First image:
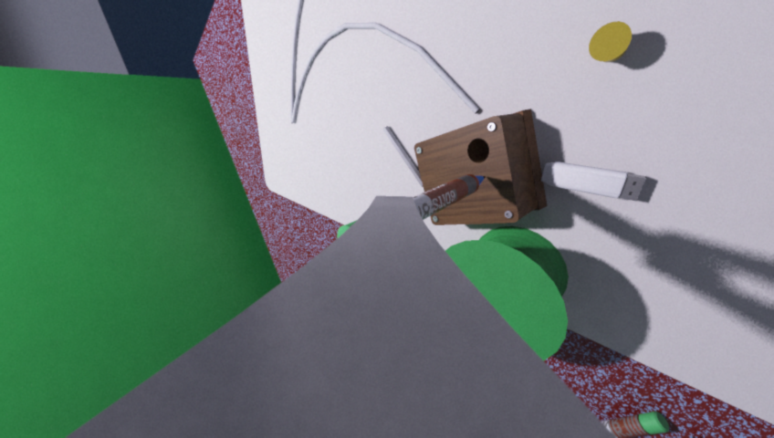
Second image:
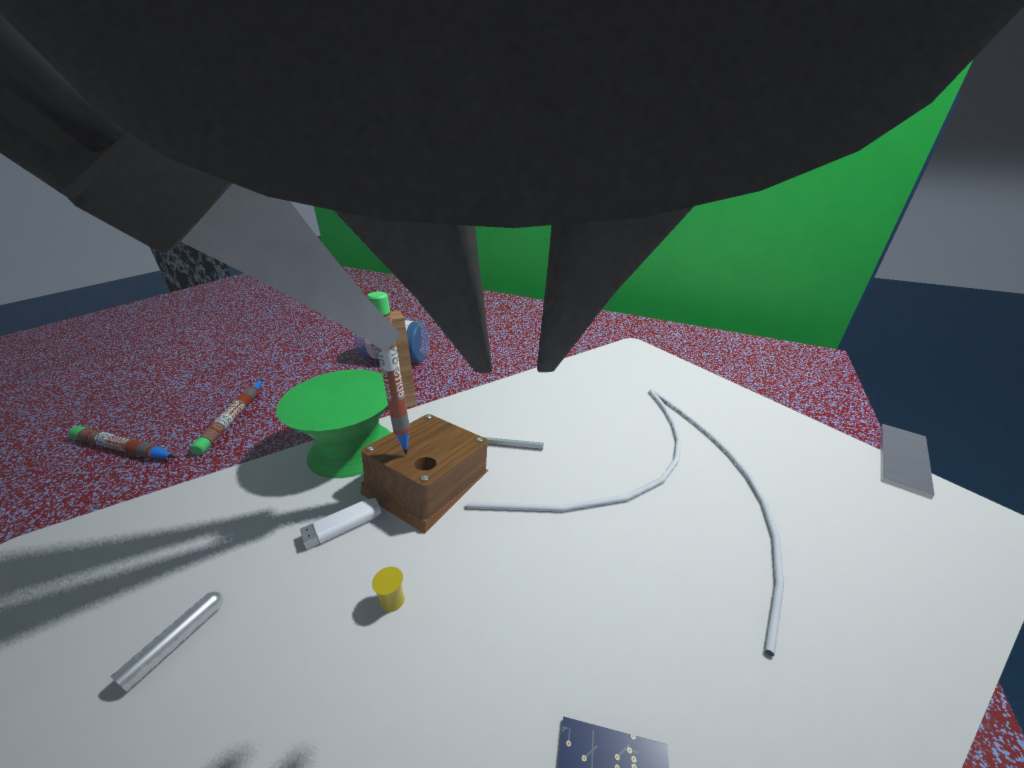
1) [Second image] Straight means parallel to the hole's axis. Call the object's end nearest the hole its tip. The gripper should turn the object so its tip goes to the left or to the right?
So the tip goes to the left.
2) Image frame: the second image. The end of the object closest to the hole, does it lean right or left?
It leans right.
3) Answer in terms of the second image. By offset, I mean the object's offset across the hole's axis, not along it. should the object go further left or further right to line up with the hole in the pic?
further right
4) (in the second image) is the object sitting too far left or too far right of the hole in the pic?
too far left
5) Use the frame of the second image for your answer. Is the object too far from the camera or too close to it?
Too far from the camera, by 11 mm.
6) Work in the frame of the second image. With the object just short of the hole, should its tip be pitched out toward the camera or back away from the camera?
Out toward the camera
